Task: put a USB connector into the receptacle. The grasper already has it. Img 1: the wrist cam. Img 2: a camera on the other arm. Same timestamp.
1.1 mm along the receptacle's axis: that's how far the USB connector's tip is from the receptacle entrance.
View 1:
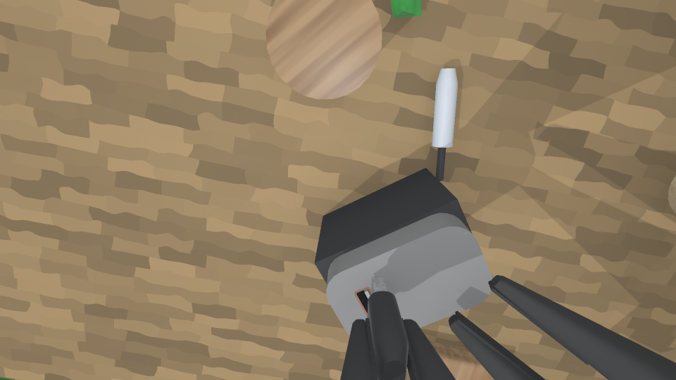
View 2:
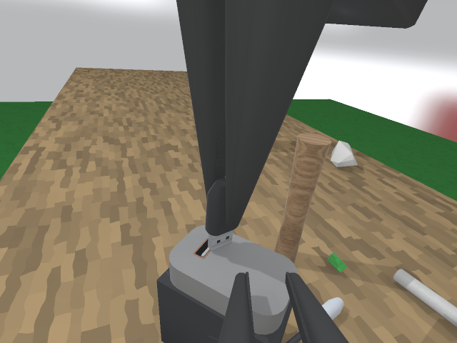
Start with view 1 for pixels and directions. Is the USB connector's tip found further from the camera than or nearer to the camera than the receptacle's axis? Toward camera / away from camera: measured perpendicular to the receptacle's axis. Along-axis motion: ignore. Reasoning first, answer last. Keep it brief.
View 1: tip at (377, 290), receptacle at (369, 303)
View 2: tip at (219, 244), receptacle at (206, 247)
Let g be the gap along the axis, d the offset away from view 1's camera, and s the offset to the right in view 1
s ≈ 3.6 mm
In view 1 it looks -4.3 mm out along the axis: 0.59 g + 0.81 d - 0.02 s = -4.3
In view 2 it looks 1.6 mm out along the axis: 0.71 g - 0.45 d - 0.54 s = 1.6
Solving: g = 1.2 mm, d = -6.1 mm
Final answer: nearer

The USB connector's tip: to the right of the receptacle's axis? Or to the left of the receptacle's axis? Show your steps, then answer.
Tip at (377, 290), receptacle at (369, 303)
Gap along the axis ≈ 1.1 mm
Pushed straight in, it lands at (377, 289)
Its miss has a component of 9.5 px to the right
Scale that way ≈ 2.66 px/mm
Offset = 9.5 / 2.66 = 3.6 mm
Final answer: right

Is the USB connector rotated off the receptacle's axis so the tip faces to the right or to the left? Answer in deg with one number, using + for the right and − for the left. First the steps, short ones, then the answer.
Tip at (377, 290)
30 mm back along its center line: (389, 352)
If it were straight, that would be at (386, 352)
The difference has a component of 2.6 px to the right
At about 3.53 px/mm, that's 2.6 / 3.53 = 0.7 mm
Its back end leans asin(0.7 / 30) = 1° that way, so its tip points to the left
Final answer: -1

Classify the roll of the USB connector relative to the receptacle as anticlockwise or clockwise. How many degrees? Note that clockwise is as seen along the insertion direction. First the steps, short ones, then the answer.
Across its tip, its midline runs from (371, 290) to (383, 290)
Matched to the receptacle, that would run from (371, 293) to (382, 288)
So it's rolled about 27° clockwise
Final answer: clockwise, 27 degrees
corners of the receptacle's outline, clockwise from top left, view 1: (355, 293), (368, 288), (382, 313), (370, 318)
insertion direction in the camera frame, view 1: [0.02, -0.29, 0.96]
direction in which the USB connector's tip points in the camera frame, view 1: [0.00, -0.29, 0.96]
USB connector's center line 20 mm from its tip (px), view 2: (223, 214)
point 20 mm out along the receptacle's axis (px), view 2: (207, 216)
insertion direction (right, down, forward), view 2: [-0.09, 0.88, 0.47]
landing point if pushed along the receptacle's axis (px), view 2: (219, 246)

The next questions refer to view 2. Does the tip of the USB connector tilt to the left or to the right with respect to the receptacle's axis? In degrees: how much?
left, 1 degree
